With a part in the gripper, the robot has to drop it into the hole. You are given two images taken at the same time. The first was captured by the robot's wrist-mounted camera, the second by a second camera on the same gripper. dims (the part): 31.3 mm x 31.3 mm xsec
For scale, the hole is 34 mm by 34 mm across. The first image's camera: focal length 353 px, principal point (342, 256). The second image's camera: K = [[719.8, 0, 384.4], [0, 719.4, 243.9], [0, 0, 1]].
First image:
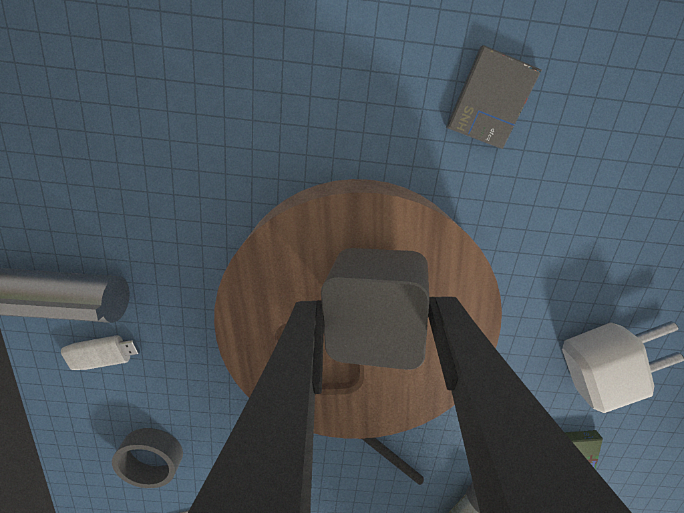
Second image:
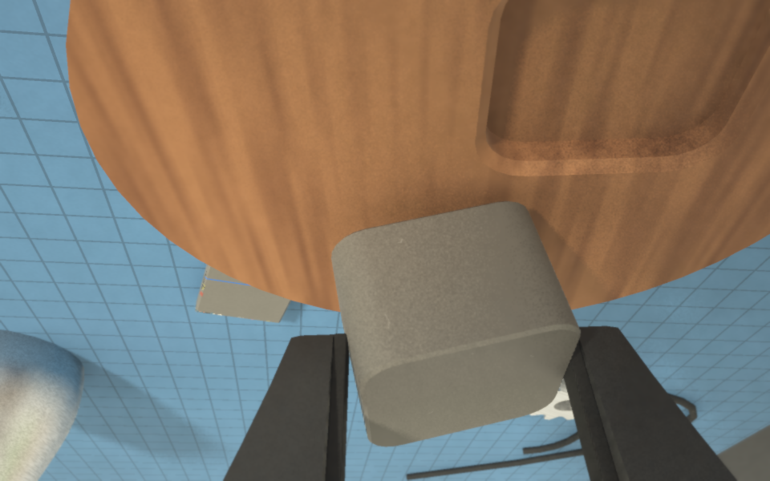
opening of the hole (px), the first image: (318, 359)
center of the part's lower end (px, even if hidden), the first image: (381, 289)
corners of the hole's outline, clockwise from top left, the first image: (272, 325), (358, 322), (360, 390), (281, 393)
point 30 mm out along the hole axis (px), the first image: (313, 418)
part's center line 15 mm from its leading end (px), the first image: (376, 312)
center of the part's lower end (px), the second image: (429, 270)
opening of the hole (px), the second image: (625, 85)
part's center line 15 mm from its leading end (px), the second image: (454, 350)
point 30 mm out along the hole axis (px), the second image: (680, 290)
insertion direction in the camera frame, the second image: [-0.02, -0.85, 0.53]
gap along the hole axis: 0.66 cm
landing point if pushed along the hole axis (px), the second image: (427, 236)
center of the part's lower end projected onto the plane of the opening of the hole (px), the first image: (379, 281)
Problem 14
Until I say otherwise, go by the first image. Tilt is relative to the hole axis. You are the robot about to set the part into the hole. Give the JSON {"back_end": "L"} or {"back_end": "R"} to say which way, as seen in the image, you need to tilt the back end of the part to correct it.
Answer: {"back_end": "R"}
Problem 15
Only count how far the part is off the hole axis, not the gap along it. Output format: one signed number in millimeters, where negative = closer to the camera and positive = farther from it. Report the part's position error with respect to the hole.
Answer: -34.8
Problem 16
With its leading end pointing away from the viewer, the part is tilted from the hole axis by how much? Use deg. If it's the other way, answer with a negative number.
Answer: -3
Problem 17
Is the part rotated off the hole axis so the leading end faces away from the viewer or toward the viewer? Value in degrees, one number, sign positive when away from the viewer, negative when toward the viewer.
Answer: -3
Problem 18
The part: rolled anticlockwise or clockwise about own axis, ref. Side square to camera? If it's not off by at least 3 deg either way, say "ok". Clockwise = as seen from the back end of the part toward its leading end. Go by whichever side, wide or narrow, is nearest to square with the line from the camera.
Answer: anticlockwise
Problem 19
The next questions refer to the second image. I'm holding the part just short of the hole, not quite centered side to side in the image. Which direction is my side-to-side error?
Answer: Leftward.
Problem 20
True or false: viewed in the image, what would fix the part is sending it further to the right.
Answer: True
